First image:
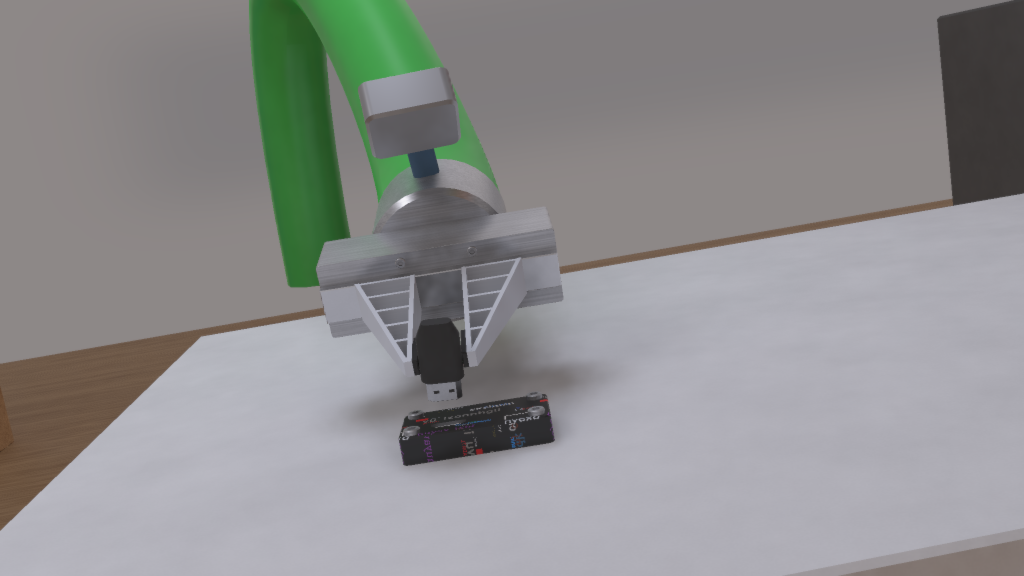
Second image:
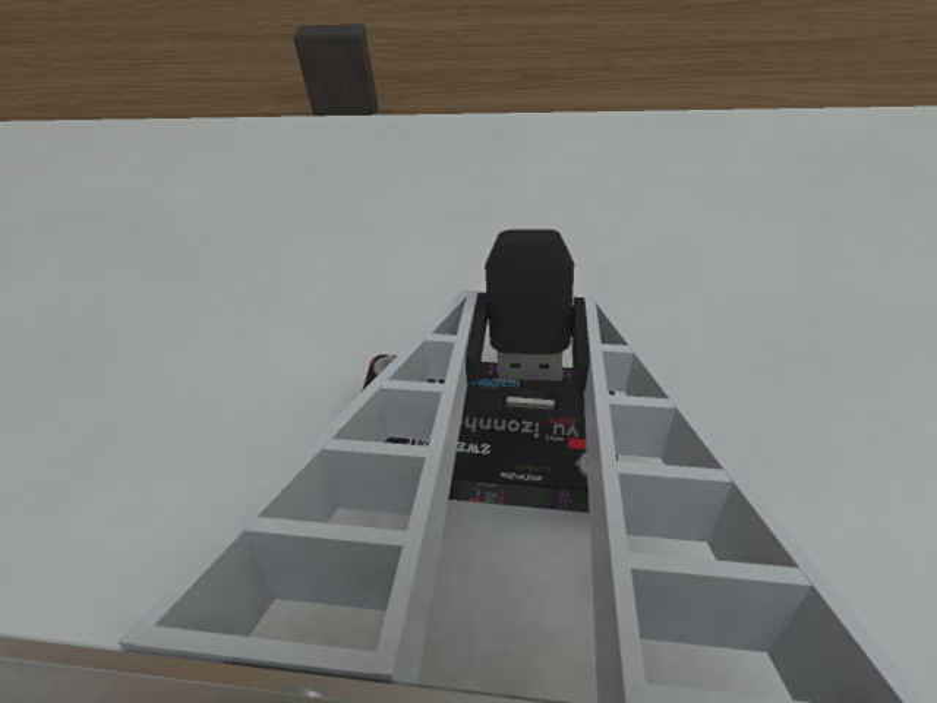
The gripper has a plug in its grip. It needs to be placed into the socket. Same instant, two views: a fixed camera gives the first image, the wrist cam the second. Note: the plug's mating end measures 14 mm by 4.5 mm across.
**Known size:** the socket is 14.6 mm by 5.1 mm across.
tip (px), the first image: [445, 398]
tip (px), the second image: [530, 374]
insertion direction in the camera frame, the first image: [0.16, 0.97, 0.17]
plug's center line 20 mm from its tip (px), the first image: [439, 354]
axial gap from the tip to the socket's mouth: 11 mm
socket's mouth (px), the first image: [448, 423]
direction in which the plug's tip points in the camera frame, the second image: [0.07, 0.79, 0.61]
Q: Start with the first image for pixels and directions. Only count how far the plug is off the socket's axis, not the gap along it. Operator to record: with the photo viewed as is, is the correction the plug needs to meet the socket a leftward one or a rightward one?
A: Leftward
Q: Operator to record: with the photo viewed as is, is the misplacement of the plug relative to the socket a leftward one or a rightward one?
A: Rightward
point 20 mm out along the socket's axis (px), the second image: [535, 346]
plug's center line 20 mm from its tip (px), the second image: [529, 299]
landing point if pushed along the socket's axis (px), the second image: [528, 400]
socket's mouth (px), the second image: [530, 399]
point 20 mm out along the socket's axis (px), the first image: [440, 376]
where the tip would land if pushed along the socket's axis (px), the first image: [449, 423]
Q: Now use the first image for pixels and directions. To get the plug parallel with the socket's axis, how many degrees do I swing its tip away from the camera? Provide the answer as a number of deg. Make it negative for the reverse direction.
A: -13
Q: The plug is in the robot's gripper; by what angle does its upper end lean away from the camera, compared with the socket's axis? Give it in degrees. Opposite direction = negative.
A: -13
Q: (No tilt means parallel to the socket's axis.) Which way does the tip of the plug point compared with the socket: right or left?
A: Left
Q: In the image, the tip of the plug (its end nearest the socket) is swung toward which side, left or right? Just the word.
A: left
